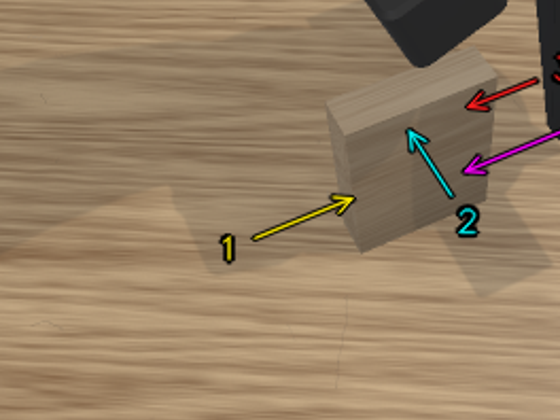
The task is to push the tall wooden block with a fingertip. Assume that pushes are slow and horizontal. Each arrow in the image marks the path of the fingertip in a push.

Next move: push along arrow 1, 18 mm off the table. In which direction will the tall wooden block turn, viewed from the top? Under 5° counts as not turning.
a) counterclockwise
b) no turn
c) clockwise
b
